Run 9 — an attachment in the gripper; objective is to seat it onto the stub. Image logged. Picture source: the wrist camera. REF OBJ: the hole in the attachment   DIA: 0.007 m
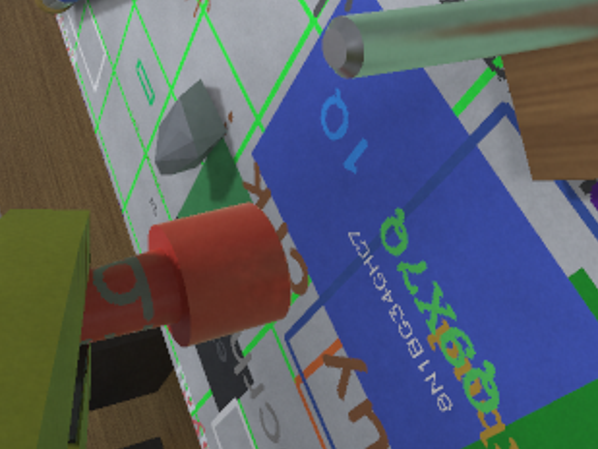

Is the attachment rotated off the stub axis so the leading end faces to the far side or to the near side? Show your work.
If it were straight, the attachment would be seen about 63° from end-on
It's seen about 68° from end-on
Its back end leans 68 - 63 = 5° to the far side, so its leading end points to the near side
Final answer: Near side

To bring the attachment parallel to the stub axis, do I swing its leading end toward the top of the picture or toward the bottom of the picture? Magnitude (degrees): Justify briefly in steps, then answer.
Leading end at [264, 259]
20 mm back along its center line: [106, 301]
If it were straight, that would be at [109, 296]
The difference has a component of 5.7 px toward the bottom of the picture
At about 9.26 px/mm, that's 5.7 / 9.26 = 0.6 mm
Its back end leans asin(0.6 / 20) = 2° that way, so its leading end points toward the top of the picture
Final answer: 2 degrees down

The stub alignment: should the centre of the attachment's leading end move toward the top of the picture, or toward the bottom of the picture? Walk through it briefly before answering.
Leading end at [264, 259], stub at [334, 48]
Gap along the axis ≈ 1.1 mm
Pushed straight on, it lands at [272, 257]
Its miss has a component of 191.8 px toward the bottom of the picture
Scale that way ≈ 9.2 px/mm
Offset = 191.8 / 9.2 = 20.8 mm
Final answer: Up

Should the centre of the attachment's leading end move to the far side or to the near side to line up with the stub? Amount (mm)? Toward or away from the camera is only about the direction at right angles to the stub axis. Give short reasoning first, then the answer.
Leading end at [264, 259], stub at [334, 48]
Gap along the axis ≈ 1.1 mm
Pushed straight on, it lands at [272, 257]
Its miss has a component of 107.7 px to the far side
Scale that way ≈ 4.71 px/mm
Offset = 107.7 / 4.71 = 22.9 mm
Final answer: 22.9 mm to the near side
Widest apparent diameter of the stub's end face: 40 px
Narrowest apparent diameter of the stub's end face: 24 px
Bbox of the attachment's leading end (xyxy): [238, 202, 292, 319]
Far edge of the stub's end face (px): [323, 53]
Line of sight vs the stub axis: 55 degrees
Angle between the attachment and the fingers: 71 degrees
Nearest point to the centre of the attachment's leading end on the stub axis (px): [324, 50]
